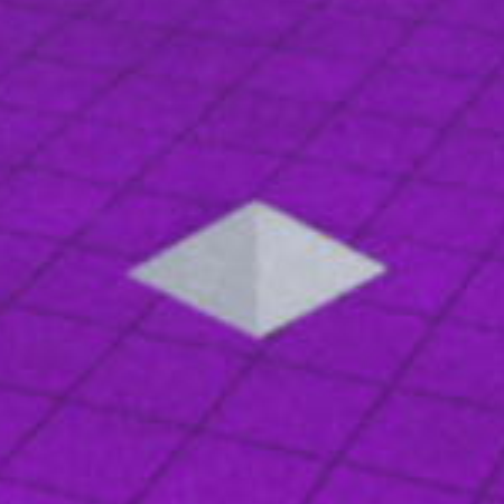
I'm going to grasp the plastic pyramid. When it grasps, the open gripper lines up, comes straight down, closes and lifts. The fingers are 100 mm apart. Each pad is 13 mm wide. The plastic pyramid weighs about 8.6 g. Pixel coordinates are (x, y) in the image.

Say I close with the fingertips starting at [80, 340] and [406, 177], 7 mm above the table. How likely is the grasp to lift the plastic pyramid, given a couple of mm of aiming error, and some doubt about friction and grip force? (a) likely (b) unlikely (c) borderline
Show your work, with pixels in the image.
Way in: clear.
The fingers overlap it by 8 mm from their tips.
They meet a corner or a slope.
That's too steep for friction to hold.
Answer: b
